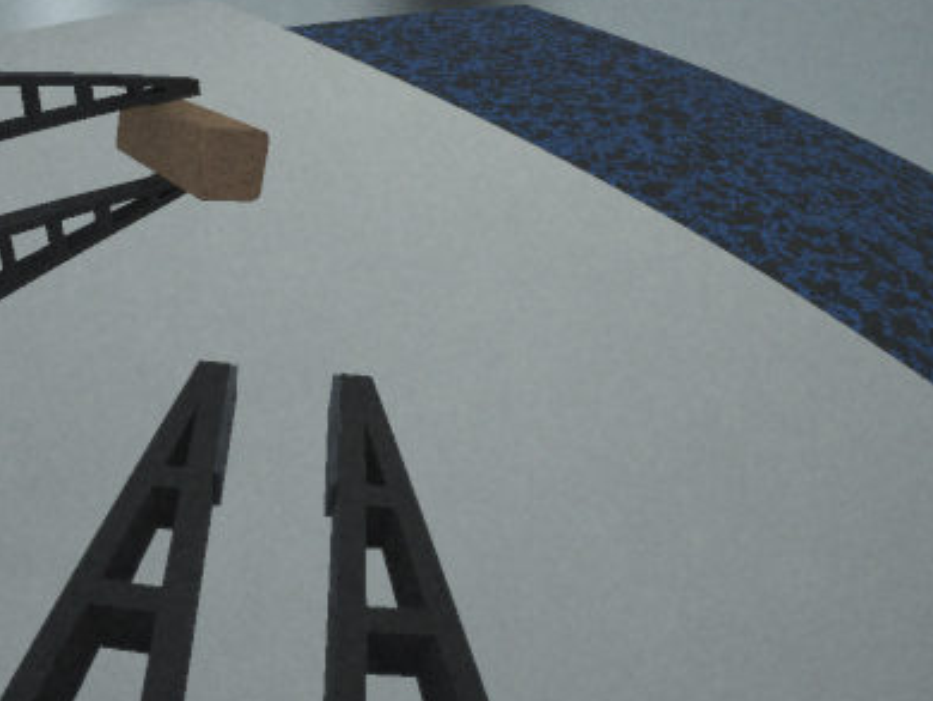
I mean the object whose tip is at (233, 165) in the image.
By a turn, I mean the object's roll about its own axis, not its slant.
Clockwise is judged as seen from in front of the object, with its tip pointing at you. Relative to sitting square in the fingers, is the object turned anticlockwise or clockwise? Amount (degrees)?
Clockwise, 15°
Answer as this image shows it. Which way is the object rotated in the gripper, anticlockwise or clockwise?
Clockwise
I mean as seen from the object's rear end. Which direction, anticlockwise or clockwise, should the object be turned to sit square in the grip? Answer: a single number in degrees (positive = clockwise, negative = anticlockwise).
15
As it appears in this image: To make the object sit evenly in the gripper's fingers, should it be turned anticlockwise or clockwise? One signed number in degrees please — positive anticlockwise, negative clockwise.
15
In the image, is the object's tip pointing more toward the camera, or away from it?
Toward
